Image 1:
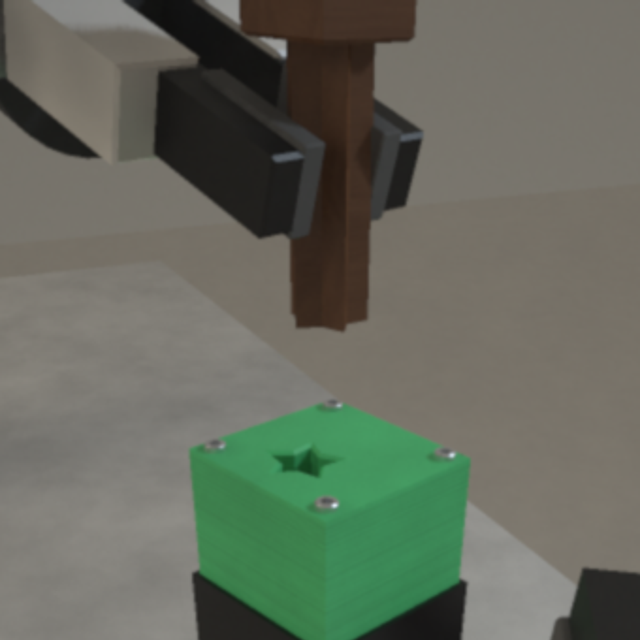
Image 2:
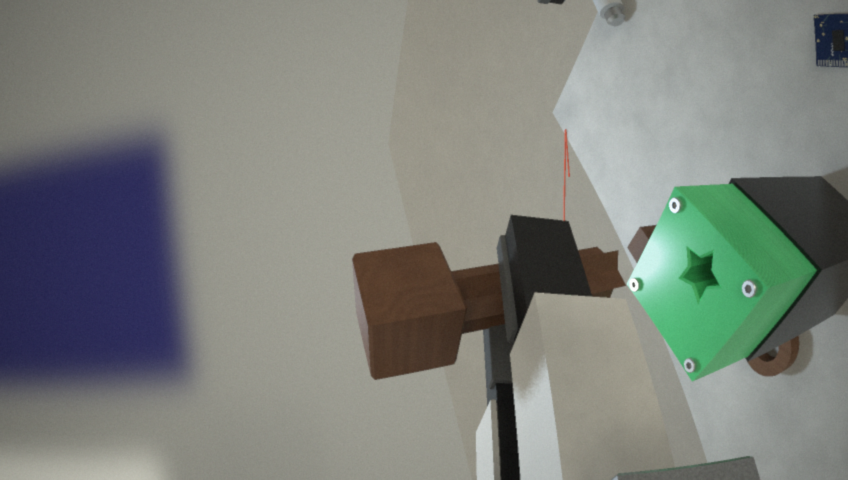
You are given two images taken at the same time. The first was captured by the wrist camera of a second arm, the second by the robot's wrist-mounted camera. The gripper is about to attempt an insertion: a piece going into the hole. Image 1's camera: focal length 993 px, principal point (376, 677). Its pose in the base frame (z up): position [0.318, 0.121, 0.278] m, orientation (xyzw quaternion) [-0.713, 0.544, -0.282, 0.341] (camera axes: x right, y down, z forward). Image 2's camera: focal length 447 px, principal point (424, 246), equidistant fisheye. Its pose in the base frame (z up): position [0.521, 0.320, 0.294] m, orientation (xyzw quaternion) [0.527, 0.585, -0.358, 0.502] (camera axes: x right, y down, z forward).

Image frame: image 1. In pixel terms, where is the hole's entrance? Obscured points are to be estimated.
(302, 460)
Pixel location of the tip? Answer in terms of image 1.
(326, 320)
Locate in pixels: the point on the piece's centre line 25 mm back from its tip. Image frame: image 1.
(327, 215)
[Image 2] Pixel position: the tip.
(608, 272)
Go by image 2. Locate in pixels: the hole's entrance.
(699, 273)
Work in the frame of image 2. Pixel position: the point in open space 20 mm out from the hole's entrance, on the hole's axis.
(666, 281)
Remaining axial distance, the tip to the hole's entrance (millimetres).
42 mm
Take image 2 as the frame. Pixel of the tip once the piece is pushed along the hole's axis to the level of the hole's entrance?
(685, 257)
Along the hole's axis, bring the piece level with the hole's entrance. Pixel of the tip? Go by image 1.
(326, 471)
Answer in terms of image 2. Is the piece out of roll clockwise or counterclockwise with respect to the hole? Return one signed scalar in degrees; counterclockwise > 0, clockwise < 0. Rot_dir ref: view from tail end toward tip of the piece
0
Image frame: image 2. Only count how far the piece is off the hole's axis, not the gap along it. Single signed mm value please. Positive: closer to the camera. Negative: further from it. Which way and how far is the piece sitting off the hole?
-6
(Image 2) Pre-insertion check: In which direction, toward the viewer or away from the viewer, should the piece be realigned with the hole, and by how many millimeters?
Toward the viewer, 6 mm
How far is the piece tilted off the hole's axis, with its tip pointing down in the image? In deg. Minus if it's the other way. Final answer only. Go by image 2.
-2
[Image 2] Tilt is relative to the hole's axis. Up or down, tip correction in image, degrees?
Down 2°
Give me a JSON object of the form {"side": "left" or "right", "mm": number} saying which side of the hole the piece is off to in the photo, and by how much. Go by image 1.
{"side": "right", "mm": 7}
